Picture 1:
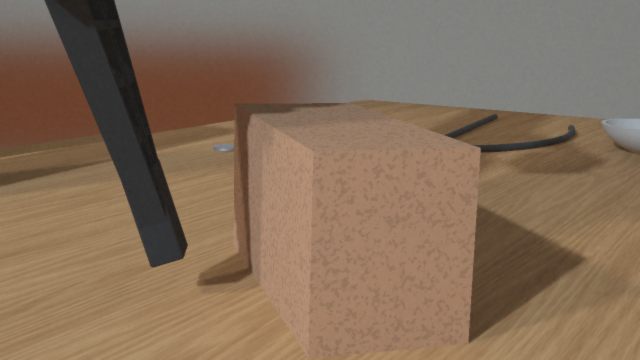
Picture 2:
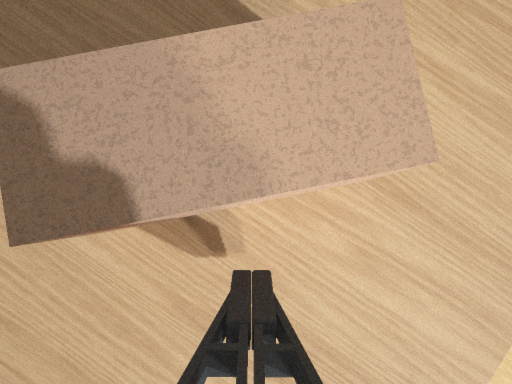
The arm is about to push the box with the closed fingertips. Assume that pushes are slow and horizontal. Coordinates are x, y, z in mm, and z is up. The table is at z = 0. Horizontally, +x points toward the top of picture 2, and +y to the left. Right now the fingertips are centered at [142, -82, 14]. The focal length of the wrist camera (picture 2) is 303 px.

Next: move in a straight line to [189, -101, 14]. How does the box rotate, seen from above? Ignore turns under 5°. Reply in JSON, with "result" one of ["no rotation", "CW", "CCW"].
{"result": "CCW"}
